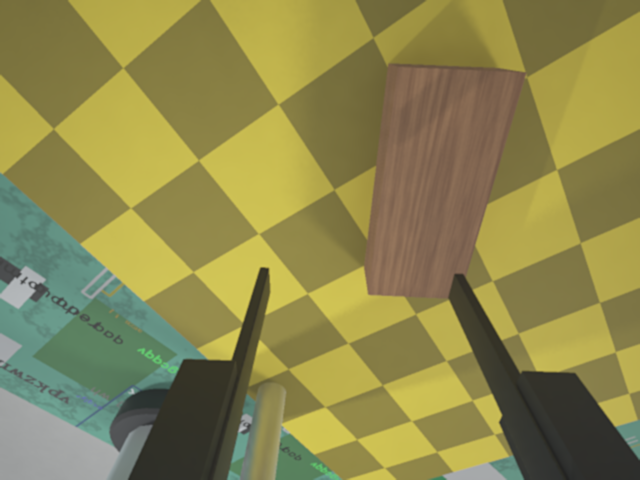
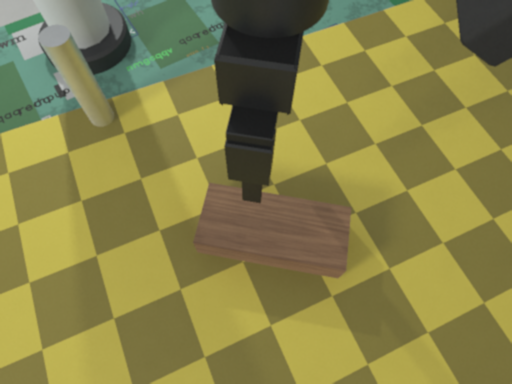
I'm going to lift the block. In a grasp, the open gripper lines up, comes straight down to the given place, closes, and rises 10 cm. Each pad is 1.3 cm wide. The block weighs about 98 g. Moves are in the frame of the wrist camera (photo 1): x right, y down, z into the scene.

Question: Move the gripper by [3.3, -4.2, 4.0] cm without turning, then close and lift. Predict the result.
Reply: It's held firmly, and lifts cleanly.
